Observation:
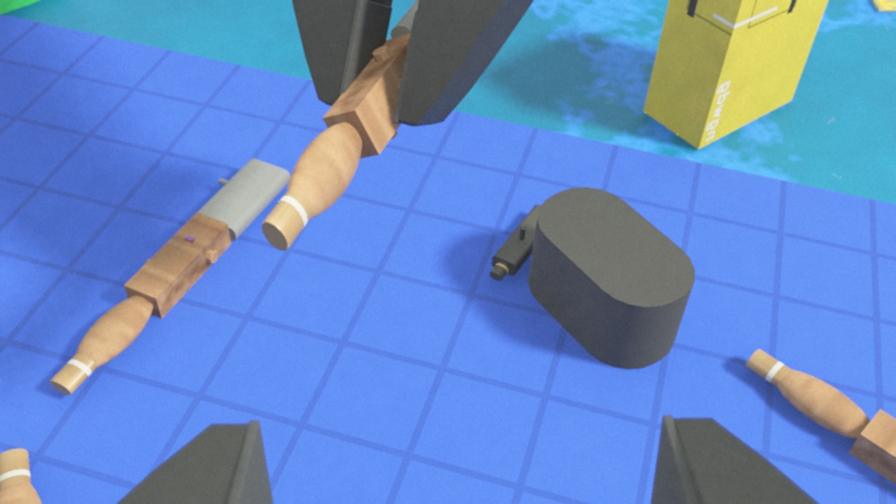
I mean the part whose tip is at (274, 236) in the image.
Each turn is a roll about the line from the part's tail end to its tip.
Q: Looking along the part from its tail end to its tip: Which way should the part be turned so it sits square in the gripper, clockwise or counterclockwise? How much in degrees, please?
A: counterclockwise, 28°
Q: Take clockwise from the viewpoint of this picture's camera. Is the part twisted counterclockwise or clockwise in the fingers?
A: counterclockwise
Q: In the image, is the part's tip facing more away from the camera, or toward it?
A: toward
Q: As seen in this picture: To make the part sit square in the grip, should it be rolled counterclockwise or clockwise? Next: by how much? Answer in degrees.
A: clockwise, 28°
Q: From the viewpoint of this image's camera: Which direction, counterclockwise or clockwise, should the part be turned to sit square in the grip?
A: clockwise
